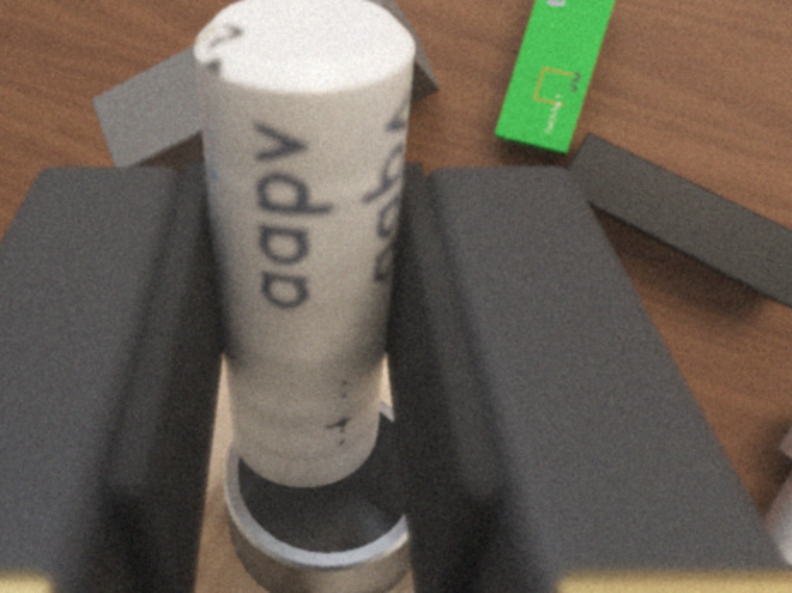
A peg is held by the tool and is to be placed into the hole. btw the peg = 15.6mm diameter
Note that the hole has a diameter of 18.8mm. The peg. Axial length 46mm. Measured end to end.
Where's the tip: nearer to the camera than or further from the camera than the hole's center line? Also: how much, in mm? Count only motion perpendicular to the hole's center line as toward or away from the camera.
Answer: Further, 3.4 mm

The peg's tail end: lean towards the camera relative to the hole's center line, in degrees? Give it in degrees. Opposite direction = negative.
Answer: -1

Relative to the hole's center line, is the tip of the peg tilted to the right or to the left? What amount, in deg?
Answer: Left, 1 degree

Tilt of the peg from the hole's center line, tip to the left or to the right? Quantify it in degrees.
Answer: Left, 1 degree

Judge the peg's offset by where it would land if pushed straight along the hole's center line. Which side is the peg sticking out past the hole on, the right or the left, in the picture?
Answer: left

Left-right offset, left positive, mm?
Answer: 2.2 mm
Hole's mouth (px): [326, 466]
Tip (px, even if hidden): [304, 430]
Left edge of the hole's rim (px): [237, 468]
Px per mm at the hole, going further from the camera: 8.4
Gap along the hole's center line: 1.6 mm
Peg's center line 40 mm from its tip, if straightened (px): [291, 97]
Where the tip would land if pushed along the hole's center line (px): [304, 439]
